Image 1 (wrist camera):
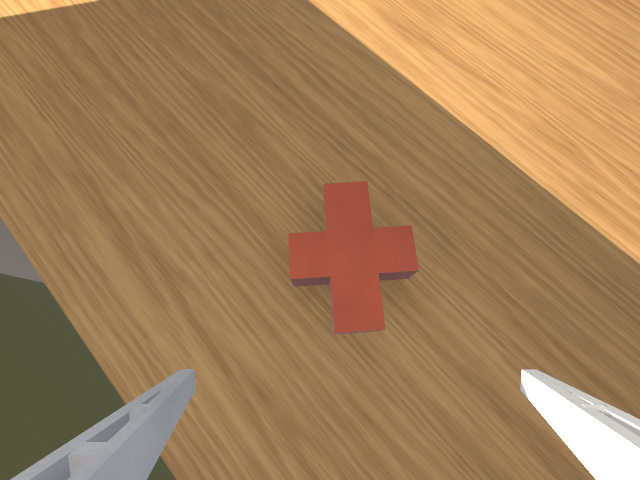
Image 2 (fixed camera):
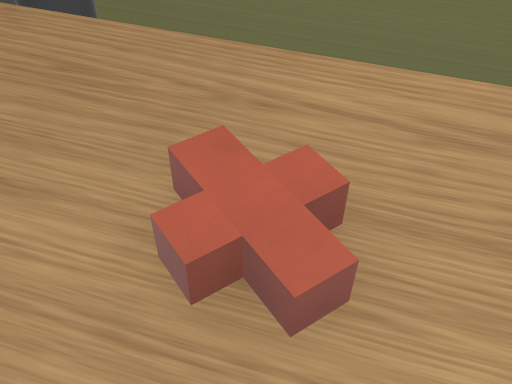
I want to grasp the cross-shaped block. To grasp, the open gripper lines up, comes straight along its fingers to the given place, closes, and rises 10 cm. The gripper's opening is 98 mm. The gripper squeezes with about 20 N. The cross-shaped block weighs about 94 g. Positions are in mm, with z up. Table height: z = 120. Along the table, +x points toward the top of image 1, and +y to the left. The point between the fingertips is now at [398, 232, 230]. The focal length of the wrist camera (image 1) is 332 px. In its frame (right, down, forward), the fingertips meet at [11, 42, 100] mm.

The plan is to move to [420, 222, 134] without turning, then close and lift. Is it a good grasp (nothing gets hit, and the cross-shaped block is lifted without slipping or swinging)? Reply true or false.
true
